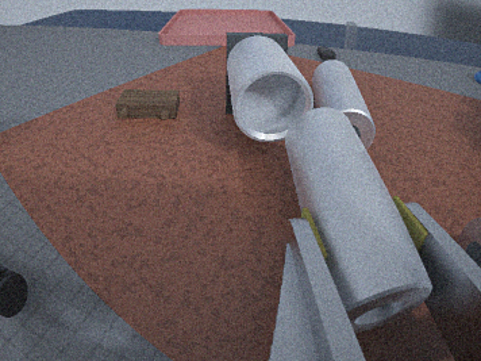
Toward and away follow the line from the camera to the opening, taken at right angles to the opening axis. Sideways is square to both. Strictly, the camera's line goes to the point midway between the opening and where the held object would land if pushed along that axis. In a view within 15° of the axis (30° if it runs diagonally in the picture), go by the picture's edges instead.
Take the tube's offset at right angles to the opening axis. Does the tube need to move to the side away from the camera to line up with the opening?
No
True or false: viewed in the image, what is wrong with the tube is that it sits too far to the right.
True
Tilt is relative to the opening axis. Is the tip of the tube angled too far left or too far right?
Too far right
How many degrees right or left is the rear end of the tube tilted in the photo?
4° left.
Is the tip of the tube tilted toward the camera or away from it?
toward
